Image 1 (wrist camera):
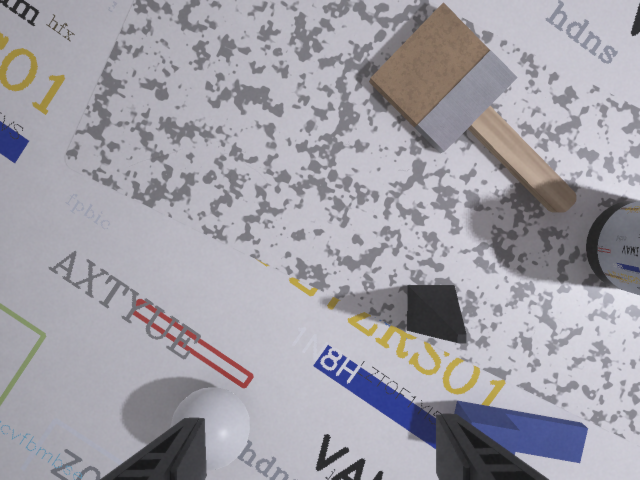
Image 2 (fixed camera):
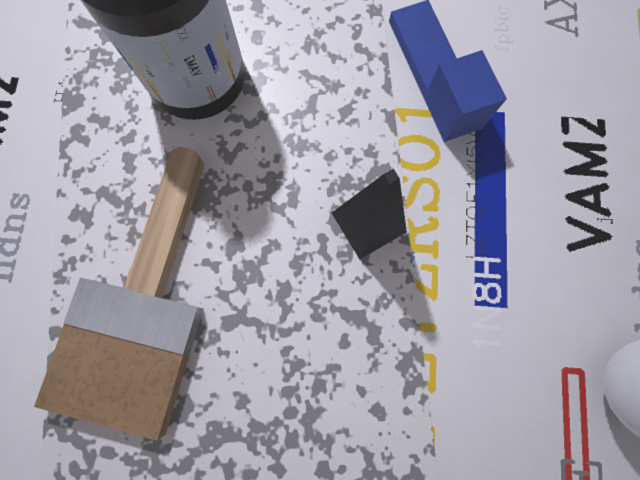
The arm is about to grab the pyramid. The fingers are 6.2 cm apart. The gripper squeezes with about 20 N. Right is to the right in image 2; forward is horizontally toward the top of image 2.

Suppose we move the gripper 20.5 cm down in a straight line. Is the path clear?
Yes.
